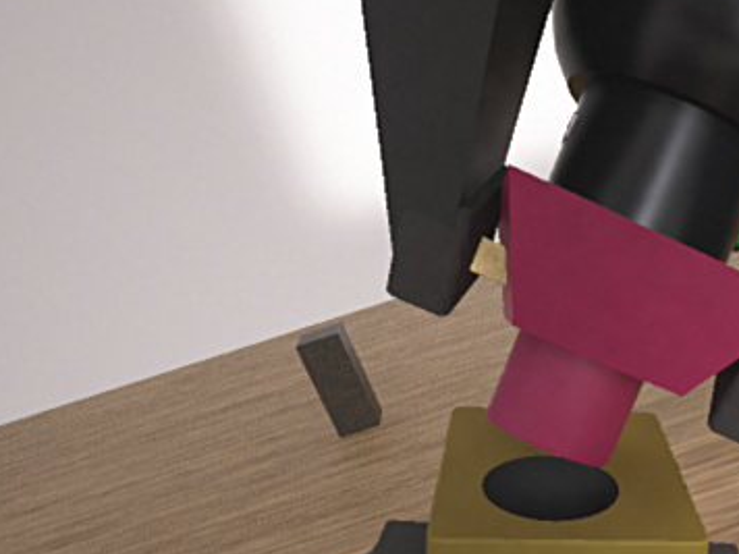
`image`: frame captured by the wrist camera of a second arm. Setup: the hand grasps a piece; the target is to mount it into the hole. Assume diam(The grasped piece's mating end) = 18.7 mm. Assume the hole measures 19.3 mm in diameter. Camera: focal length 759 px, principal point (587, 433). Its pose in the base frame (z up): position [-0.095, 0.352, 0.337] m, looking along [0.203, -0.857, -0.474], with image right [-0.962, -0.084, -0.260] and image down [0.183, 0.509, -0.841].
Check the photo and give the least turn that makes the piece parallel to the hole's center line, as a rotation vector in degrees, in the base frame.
[-17, 18, -4]

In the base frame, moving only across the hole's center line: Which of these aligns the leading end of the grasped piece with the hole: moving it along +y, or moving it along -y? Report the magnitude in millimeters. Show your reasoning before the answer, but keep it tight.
Move right ≈ 0.9 mm, along [-0.94, -0.10, -0.33]
Move to the far side ≈ -2.4 mm, along [0.13, -0.99, -0.08]
y: 0.9 × -0.1 + -2.4 × -0.99 = 2.3 mm
So: 2.3 mm +y

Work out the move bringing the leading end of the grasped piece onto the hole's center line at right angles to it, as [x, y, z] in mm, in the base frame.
[-1.2, 2.2, -0.1]

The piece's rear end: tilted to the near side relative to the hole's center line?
no

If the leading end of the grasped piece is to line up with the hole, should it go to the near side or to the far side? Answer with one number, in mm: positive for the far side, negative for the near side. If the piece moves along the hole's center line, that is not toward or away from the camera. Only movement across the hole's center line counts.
-2.4

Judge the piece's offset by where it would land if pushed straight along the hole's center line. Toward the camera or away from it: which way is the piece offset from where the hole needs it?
Away

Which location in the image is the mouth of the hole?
(550, 485)

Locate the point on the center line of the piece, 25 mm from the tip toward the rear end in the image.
(616, 273)

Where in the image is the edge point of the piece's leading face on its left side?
(487, 416)

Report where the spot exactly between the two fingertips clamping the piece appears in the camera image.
(590, 343)

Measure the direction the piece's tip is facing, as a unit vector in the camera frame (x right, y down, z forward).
[-0.39, 0.91, 0.12]

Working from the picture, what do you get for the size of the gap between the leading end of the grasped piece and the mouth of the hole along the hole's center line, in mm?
5.9

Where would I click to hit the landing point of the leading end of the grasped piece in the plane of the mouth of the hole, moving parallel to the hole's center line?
(544, 477)

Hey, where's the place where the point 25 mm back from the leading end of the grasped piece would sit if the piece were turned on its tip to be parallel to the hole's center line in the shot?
(555, 262)
